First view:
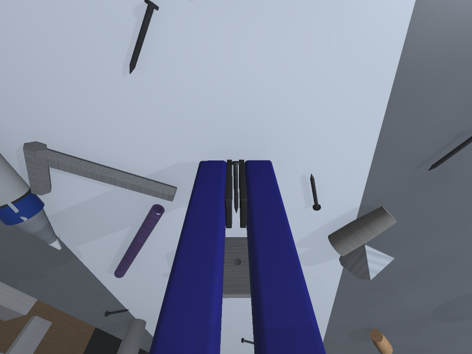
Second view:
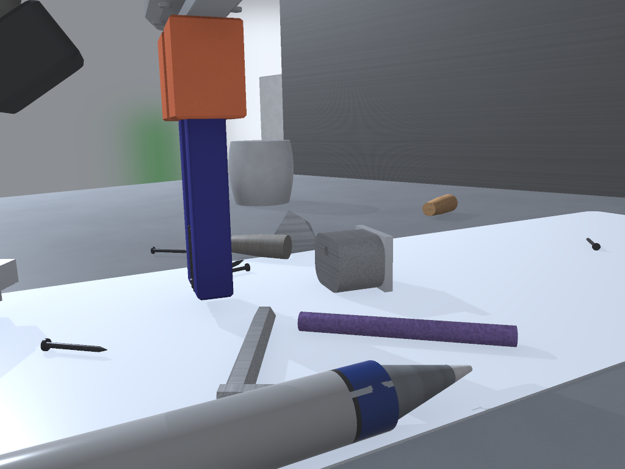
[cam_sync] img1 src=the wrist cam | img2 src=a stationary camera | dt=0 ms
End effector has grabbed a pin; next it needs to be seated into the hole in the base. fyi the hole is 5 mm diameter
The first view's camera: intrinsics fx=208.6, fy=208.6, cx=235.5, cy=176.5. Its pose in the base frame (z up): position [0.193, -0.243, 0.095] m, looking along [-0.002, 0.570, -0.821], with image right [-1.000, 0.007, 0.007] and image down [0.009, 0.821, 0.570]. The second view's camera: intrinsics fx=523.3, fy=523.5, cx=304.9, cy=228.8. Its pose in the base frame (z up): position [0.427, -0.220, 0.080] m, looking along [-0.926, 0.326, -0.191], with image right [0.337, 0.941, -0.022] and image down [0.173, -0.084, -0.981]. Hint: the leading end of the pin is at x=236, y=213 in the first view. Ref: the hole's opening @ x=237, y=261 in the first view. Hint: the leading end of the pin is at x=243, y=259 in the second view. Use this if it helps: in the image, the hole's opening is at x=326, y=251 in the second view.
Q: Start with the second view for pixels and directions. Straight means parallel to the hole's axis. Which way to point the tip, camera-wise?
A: Away from the camera.
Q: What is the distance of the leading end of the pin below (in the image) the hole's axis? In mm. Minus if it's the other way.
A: -0.2
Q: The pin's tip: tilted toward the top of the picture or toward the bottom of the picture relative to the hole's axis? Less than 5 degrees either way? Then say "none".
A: up
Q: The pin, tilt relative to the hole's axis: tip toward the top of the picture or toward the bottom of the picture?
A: up
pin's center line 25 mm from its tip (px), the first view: x=235, y=164
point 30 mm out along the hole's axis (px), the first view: x=237, y=228
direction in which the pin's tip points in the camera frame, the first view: [0.02, 0.96, 0.27]
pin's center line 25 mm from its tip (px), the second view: x=194, y=282
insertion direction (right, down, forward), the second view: [0.94, -0.08, 0.33]
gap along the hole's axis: 41.8 mm
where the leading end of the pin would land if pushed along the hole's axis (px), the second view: x=326, y=251
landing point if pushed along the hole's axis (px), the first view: x=236, y=262
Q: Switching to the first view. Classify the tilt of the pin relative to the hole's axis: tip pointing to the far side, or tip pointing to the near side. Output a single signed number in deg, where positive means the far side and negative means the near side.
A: -19
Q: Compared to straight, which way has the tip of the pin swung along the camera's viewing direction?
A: Toward the camera
